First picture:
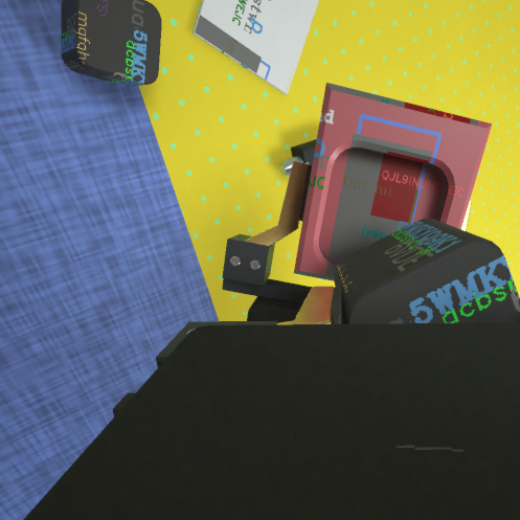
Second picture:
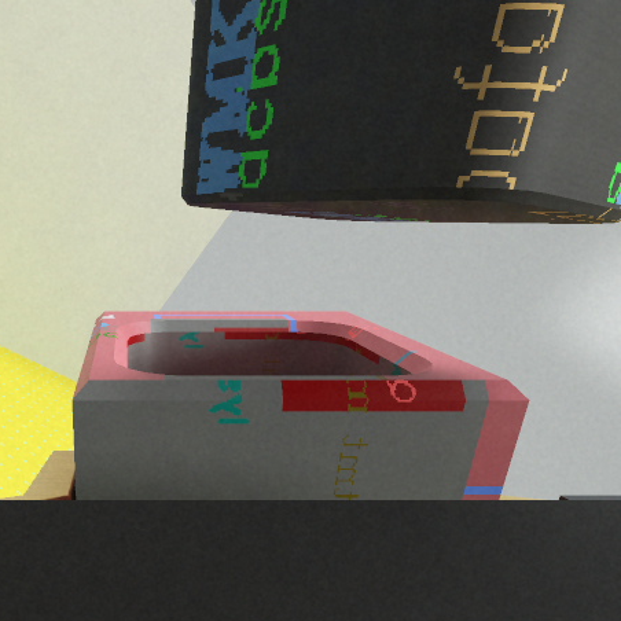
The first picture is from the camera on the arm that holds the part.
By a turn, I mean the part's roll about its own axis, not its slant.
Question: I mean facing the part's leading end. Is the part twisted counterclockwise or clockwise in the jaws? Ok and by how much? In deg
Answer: 26° clockwise
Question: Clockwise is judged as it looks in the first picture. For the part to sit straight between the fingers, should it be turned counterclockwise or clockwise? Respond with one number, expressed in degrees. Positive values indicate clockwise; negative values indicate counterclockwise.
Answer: +26
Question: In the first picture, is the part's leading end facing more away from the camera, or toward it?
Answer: away
